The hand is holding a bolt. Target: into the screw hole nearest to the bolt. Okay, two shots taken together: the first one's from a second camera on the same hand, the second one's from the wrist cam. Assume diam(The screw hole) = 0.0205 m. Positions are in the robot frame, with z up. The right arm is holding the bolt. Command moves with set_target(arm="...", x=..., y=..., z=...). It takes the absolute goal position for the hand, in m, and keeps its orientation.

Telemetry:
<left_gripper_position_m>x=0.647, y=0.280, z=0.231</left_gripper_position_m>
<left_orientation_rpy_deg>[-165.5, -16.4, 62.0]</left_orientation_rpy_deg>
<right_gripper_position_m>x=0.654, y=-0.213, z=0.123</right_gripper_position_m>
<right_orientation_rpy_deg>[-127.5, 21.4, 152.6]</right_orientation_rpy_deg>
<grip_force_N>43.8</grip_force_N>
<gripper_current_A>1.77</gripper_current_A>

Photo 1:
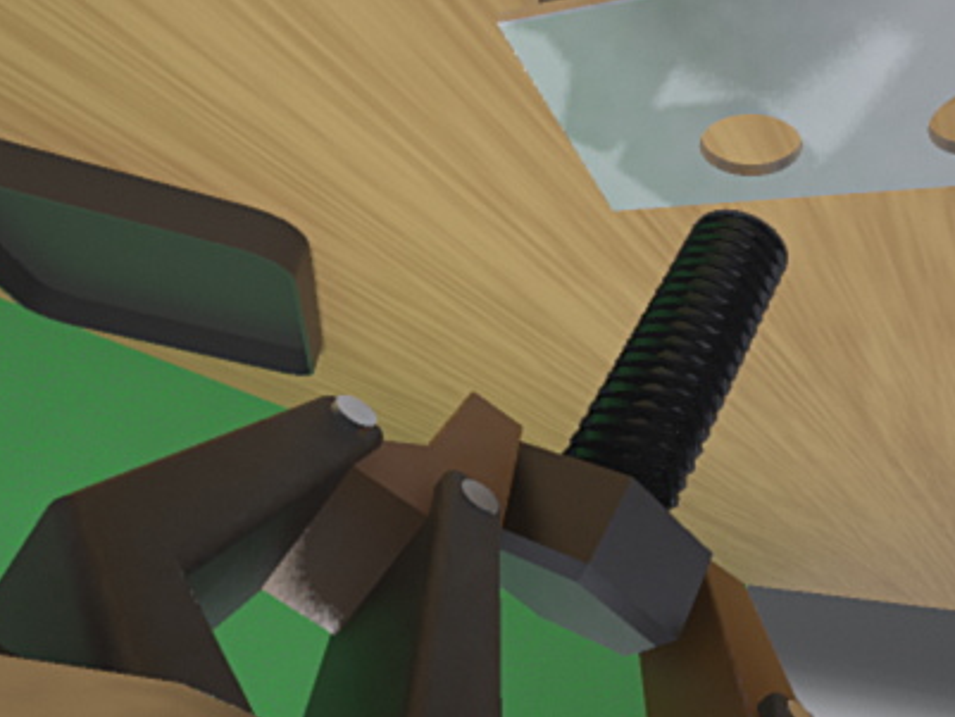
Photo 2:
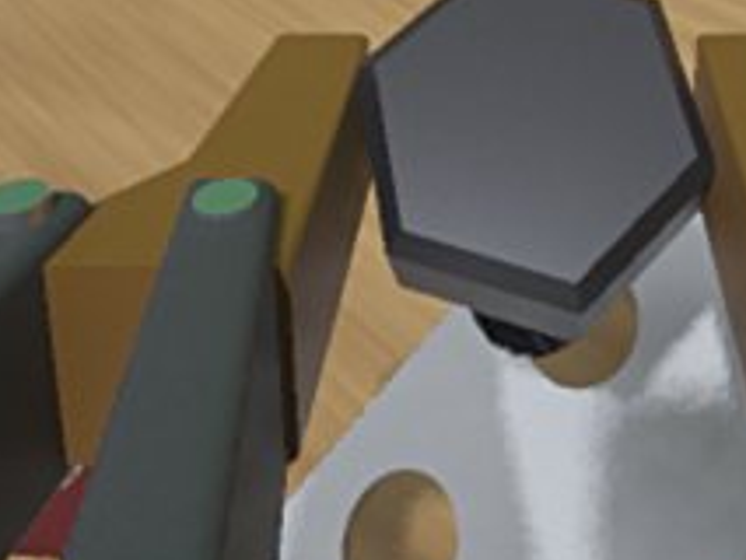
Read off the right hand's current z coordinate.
0.123
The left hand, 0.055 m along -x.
set_target(arm="left", x=0.592, y=0.280, z=0.231)
